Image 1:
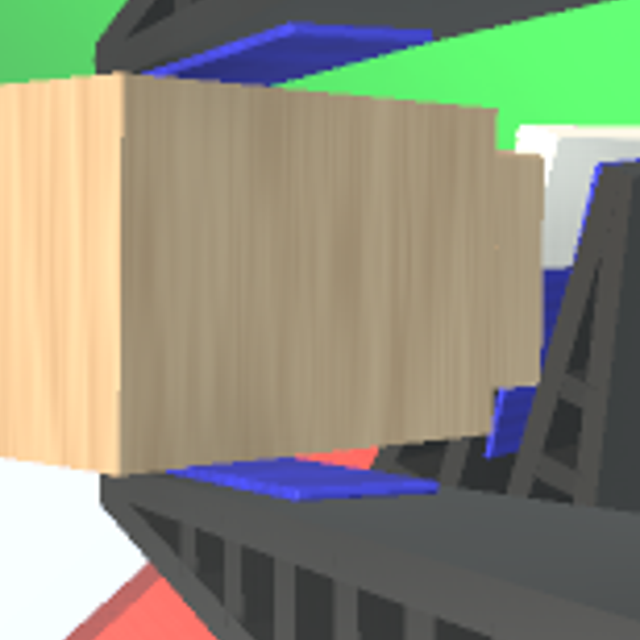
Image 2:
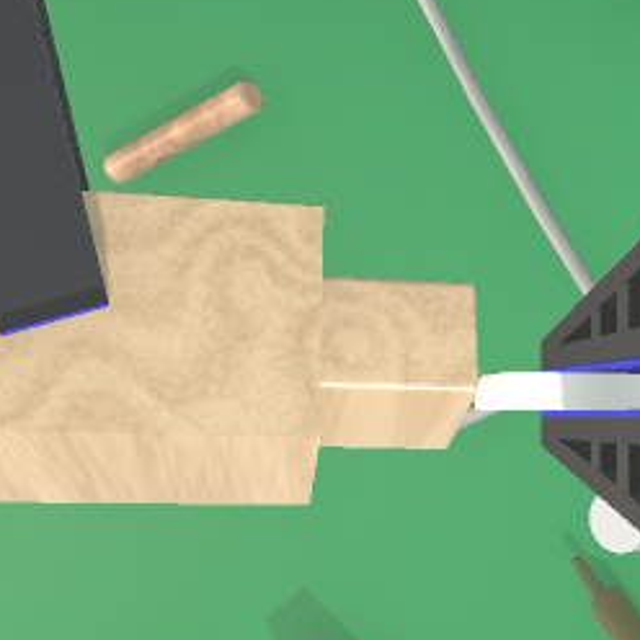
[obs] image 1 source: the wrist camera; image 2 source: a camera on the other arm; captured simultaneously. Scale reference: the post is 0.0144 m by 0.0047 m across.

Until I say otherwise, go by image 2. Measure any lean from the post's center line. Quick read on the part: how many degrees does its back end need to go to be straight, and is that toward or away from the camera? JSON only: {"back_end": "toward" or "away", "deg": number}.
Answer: {"back_end": "toward", "deg": 2}
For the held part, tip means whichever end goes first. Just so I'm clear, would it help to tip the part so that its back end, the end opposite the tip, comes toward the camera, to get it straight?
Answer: Yes
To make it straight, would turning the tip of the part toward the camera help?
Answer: No
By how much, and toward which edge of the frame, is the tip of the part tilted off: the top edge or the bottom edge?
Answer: 2° toward the bottom edge
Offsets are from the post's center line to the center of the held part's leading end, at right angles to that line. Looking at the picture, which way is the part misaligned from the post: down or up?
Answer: Up
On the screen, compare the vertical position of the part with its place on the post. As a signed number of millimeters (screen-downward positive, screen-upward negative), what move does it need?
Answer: +2.6 mm
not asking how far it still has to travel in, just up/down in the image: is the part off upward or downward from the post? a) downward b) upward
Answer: b
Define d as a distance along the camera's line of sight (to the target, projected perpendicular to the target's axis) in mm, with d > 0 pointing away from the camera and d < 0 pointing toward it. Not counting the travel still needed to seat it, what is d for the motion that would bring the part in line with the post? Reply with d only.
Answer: 6.7
